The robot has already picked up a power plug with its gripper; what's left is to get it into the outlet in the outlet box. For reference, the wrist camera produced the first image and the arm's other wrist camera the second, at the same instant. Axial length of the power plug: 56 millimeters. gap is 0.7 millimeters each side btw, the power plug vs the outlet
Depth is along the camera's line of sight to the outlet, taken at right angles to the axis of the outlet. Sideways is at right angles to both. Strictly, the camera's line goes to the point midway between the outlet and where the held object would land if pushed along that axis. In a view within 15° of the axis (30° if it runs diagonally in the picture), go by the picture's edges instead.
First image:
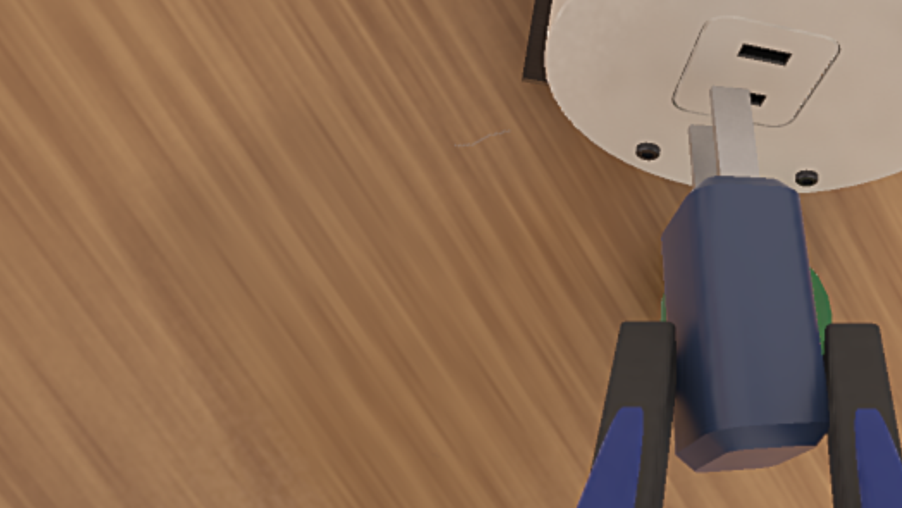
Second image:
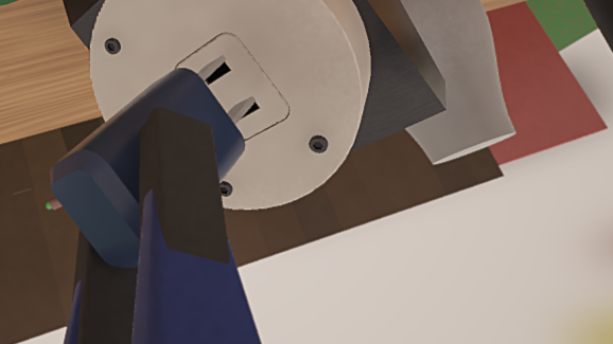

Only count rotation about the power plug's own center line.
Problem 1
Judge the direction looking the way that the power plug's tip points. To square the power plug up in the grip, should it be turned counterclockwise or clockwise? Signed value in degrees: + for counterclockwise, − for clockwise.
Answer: 19
